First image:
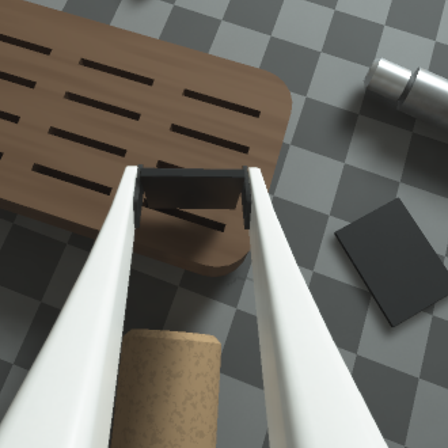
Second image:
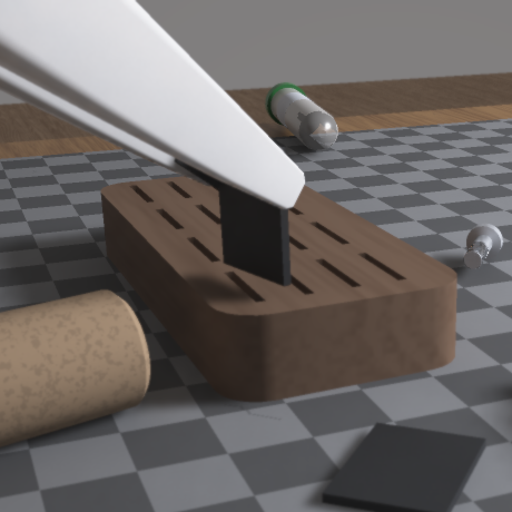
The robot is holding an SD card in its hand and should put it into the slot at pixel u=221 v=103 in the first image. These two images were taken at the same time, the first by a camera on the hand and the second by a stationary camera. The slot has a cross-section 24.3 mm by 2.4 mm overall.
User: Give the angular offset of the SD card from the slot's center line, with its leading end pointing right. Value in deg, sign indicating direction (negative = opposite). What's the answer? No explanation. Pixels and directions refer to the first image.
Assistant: 0
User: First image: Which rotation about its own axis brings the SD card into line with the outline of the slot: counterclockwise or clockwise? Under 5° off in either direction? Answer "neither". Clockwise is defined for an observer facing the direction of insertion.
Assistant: clockwise
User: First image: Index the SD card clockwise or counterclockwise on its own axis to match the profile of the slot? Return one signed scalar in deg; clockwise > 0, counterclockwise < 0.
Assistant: 17
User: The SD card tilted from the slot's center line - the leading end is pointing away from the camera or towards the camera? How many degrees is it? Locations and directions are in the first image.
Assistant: 1° away
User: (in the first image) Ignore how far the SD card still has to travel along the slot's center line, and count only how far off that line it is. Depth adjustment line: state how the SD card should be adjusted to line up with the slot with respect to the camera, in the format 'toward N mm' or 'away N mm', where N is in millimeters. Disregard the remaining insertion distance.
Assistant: away 33.1 mm
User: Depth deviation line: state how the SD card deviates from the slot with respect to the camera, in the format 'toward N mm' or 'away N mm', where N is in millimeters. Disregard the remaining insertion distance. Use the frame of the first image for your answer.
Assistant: toward 33.1 mm
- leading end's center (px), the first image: (192, 205)
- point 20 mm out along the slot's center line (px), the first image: (224, 73)
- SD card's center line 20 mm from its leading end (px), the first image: (192, 186)
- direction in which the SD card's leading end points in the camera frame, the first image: [-0.01, 0.35, 0.94]
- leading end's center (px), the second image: (256, 274)
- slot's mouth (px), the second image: (381, 265)
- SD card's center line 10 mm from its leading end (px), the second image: (254, 233)
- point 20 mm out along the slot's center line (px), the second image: (380, 188)
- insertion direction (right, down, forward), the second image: [0.00, 0.94, 0.35]
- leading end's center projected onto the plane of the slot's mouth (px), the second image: (256, 286)
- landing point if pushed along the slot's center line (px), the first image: (191, 208)
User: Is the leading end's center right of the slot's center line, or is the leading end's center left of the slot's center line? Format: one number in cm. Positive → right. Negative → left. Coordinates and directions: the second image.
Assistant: -3.05
